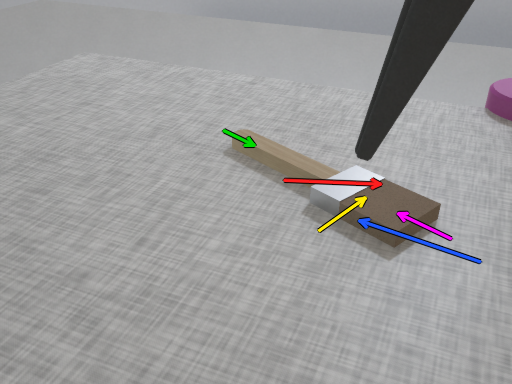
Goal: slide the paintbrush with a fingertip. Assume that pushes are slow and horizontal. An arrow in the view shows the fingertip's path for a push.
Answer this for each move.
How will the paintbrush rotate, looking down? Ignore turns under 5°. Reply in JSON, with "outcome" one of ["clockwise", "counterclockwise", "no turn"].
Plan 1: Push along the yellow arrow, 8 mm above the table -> {"outcome": "counterclockwise"}
